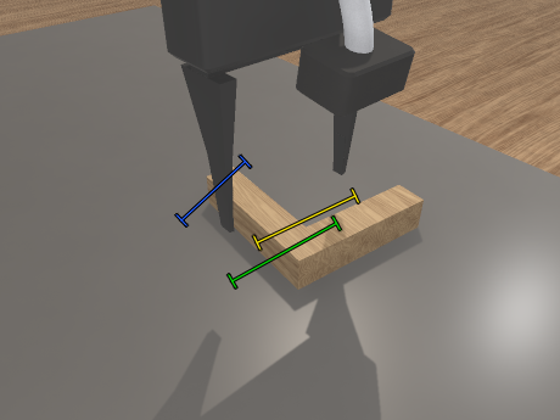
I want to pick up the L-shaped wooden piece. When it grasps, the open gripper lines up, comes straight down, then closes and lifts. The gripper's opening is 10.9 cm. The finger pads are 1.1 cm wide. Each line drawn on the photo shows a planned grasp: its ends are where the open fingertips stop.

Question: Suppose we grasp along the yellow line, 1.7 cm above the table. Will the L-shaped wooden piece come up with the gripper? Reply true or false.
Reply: true
